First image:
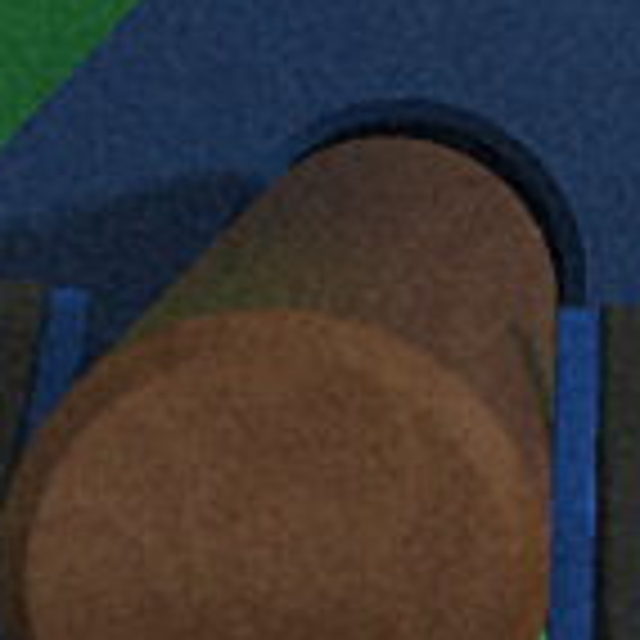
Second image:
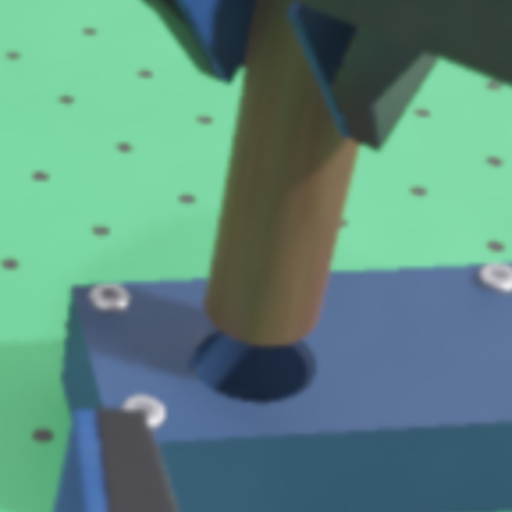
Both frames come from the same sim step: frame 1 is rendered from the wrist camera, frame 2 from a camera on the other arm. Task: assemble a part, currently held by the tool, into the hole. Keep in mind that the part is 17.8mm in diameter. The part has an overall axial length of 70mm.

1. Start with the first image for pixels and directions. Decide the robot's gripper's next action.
It's lined up and straight, so slide it straight in.
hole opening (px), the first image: (403,281)
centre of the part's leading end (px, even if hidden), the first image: (391,301)
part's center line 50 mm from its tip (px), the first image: (318,473)
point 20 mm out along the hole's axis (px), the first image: (383,327)
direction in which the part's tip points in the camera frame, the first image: [-0.05, -0.18, 0.98]
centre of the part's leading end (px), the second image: (259,313)
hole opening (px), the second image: (250,359)
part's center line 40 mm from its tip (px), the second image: (306,88)
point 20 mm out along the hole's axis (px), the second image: (272,258)
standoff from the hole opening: 9 mm
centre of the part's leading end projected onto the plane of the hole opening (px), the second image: (250,358)
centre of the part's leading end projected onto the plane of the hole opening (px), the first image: (400,281)
